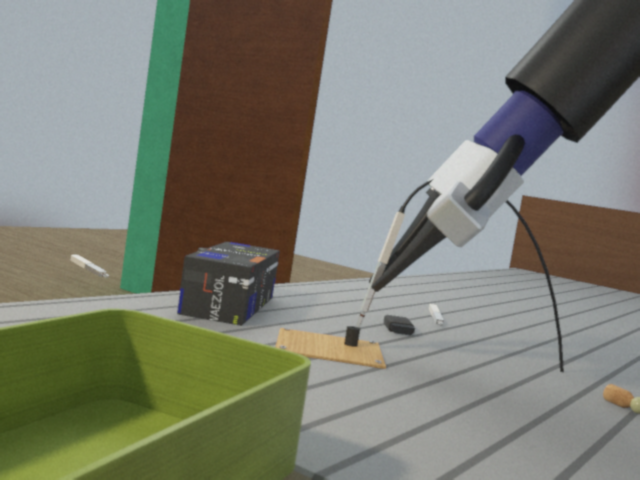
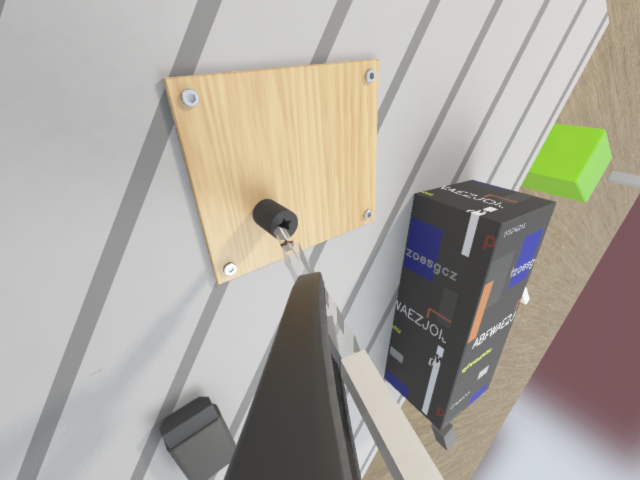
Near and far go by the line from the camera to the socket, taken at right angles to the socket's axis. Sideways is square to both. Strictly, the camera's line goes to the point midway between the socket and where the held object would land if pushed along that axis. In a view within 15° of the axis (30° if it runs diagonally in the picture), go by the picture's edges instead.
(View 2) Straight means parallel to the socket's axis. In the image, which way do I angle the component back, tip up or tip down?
Tip down

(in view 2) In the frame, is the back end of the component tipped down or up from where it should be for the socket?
down

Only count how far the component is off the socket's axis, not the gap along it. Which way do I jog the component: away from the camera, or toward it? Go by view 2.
away

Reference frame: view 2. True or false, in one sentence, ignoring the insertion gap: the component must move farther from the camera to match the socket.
True, it must move farther from the camera.

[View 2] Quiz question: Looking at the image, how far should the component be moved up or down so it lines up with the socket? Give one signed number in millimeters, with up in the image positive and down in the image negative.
+2.4 mm

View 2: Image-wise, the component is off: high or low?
Low
